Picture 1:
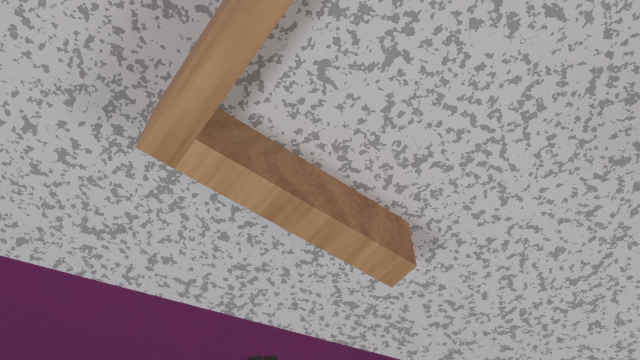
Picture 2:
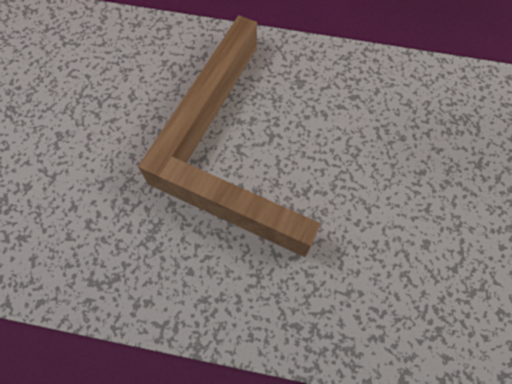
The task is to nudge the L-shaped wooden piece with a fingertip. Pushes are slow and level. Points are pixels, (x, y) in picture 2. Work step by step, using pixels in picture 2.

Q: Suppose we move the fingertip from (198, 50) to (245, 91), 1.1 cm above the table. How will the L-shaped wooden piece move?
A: Center of mass: (218, 142)
Looking along the push, its line passes 5.2 cm left of the center of mass.
Pushing on the left turns it clockwise.
Answer: It slides, and turns clockwise by about 20° (seen from above).
